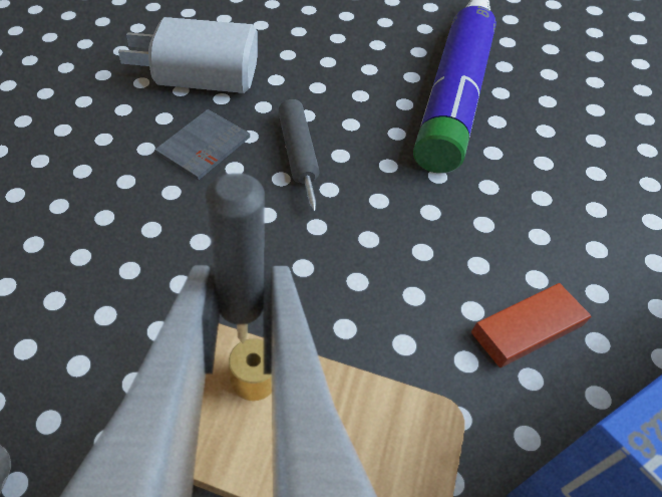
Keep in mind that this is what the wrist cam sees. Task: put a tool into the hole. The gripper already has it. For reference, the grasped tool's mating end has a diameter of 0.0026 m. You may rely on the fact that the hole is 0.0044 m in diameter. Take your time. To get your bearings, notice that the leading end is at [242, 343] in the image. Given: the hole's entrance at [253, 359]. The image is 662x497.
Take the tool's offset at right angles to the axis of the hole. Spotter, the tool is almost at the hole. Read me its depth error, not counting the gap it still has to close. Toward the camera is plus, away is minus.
+3.4 mm
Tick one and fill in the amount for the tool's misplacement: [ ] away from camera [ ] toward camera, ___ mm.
Toward camera, 3.4 mm
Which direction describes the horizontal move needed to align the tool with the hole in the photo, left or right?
Right
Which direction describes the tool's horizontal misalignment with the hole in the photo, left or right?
Left
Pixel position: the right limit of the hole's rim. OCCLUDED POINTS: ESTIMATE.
[260, 359]
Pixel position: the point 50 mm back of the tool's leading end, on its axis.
[236, 216]
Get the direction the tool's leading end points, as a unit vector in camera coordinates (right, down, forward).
[0.02, 0.58, 0.81]
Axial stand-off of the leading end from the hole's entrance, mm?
16.6 mm
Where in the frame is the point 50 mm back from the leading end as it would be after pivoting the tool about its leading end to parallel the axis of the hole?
[236, 216]
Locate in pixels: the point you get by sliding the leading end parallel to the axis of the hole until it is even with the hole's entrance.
[244, 371]
